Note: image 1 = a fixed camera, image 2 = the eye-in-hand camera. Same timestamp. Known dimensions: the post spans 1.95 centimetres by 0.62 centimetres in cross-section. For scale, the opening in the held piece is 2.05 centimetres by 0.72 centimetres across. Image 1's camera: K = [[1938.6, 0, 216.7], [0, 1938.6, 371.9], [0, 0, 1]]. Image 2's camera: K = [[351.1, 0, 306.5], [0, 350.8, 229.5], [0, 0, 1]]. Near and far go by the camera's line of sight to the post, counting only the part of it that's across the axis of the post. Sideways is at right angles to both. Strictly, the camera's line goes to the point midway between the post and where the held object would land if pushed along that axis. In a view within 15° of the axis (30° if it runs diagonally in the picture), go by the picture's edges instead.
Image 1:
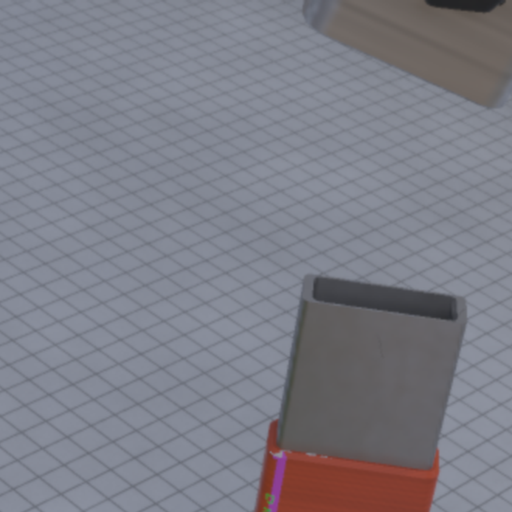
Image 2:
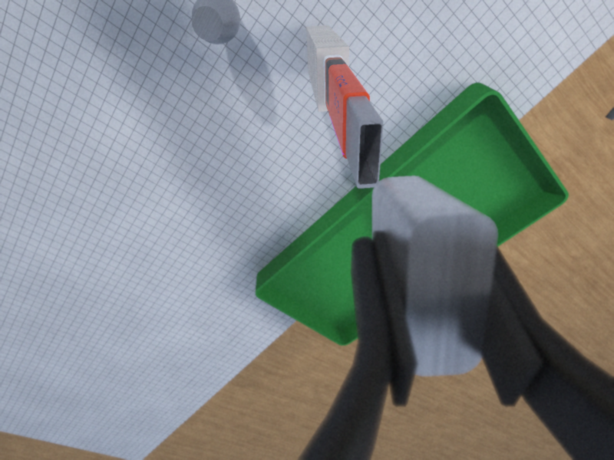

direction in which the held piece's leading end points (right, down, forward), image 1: [-0.41, 0.76, 0.51]
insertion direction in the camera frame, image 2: [-0.05, -0.58, 0.81]
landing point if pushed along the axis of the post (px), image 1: (354, 294)
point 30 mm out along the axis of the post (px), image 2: (399, 217)
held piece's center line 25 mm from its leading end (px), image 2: (446, 300)

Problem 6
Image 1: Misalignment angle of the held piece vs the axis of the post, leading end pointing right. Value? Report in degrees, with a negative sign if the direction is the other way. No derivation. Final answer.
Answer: -16
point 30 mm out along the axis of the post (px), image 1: (433, 68)
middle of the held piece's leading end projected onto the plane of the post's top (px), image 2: (368, 168)
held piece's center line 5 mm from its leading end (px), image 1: (423, 13)
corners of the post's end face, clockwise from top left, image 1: (304, 272), (466, 296), (467, 324), (302, 300)
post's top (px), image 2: (369, 155)

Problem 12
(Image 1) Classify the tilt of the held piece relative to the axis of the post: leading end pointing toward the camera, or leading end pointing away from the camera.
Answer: toward

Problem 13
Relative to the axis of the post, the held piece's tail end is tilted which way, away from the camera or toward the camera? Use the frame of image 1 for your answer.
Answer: away
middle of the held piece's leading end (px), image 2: (399, 236)
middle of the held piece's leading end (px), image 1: (402, 52)

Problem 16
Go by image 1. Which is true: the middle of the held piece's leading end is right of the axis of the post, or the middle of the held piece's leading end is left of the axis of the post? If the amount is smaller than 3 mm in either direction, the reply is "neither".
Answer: left
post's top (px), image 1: (385, 298)
